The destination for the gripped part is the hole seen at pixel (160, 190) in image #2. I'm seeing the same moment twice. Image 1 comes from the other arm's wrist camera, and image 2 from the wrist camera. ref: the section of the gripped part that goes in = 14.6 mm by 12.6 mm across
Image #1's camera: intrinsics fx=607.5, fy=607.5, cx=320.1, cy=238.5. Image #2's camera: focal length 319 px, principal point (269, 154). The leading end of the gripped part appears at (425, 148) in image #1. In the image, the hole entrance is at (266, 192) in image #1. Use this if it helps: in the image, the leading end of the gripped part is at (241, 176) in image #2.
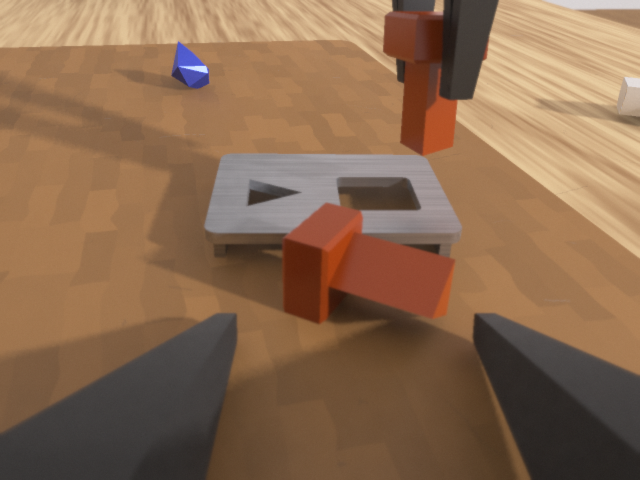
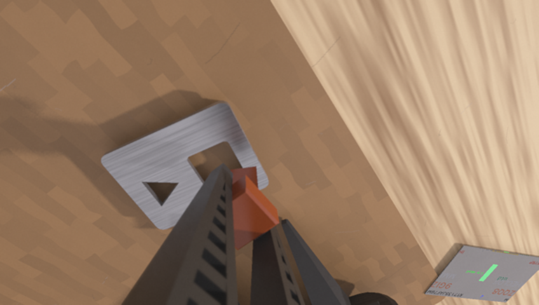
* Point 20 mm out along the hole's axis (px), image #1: (264, 124)
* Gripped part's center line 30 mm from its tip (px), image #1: (434, 32)
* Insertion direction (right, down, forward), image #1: [-0.03, 0.87, 0.50]
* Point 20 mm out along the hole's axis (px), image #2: (153, 217)
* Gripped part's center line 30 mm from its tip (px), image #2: (241, 214)
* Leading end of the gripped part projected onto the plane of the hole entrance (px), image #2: (240, 160)
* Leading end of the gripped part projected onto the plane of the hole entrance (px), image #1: (419, 196)

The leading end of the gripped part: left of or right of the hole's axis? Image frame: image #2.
Right

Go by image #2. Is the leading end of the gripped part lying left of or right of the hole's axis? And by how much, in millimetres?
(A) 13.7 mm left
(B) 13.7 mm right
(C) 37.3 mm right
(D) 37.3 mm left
C

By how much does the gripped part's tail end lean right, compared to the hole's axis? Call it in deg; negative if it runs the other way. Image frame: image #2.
-4

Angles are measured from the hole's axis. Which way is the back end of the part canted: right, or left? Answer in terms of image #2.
It's canted left.

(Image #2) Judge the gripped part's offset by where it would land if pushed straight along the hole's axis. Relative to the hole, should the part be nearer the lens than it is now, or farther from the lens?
Farther

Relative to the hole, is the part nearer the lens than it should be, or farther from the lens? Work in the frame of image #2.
Nearer

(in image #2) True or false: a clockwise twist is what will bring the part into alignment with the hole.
True

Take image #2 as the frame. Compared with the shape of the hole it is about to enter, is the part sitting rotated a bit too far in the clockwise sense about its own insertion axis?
No

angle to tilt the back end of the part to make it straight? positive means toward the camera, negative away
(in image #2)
-6°

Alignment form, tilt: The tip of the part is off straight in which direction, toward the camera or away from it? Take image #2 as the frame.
The tip is off straight by 6° away from the camera.

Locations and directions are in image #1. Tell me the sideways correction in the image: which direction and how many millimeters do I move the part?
Left, 43.3 mm

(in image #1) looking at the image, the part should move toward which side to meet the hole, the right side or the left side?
the left side

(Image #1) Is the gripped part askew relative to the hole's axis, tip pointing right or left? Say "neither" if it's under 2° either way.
neither
